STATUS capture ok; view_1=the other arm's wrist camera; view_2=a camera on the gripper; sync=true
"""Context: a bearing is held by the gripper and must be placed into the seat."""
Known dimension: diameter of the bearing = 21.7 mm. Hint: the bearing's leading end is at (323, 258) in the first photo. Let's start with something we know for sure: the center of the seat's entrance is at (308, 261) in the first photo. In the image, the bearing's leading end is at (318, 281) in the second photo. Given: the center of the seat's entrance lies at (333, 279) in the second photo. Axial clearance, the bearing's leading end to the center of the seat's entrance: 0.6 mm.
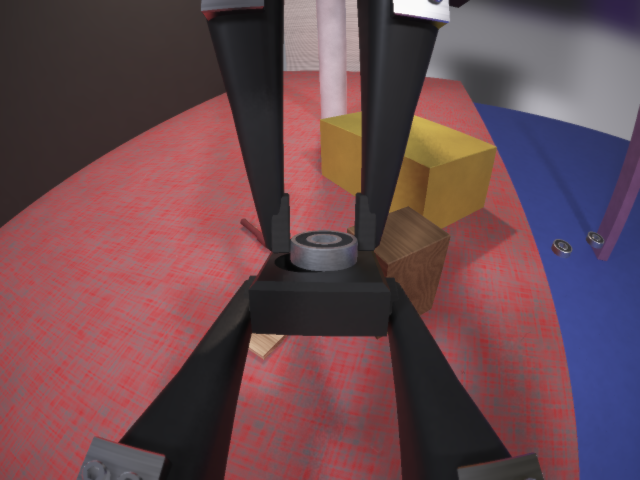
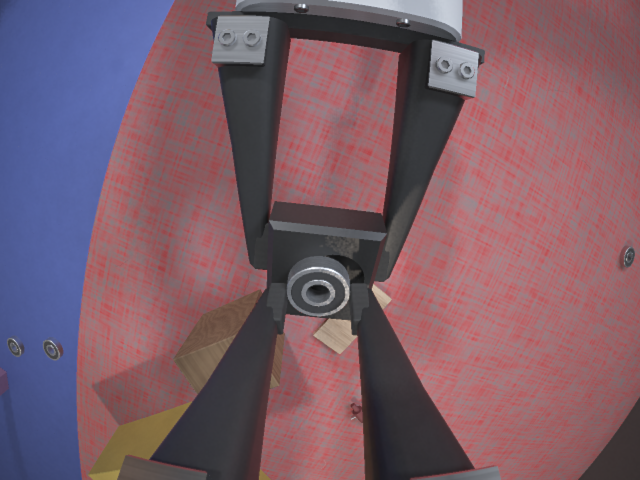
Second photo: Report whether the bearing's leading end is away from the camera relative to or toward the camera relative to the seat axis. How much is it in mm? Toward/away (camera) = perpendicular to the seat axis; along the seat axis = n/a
Away, 0.3 mm
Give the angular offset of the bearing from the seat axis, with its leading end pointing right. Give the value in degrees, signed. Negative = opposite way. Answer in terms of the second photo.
0
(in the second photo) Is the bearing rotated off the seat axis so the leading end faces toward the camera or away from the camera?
Away
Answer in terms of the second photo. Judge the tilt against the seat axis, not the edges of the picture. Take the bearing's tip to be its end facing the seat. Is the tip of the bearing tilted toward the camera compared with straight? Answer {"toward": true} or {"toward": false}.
{"toward": false}
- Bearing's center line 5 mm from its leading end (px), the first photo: (324, 244)
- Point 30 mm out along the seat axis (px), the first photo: (307, 167)
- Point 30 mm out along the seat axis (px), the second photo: (334, 346)
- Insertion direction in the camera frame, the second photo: [0.04, -0.55, 0.83]
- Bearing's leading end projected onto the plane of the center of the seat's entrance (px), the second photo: (318, 280)
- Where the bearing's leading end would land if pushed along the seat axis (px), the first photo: (323, 260)
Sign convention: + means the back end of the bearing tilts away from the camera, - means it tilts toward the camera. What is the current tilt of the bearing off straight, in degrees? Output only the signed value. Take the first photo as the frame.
-2
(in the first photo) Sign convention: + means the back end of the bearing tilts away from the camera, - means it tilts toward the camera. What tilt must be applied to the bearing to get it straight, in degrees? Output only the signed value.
+2
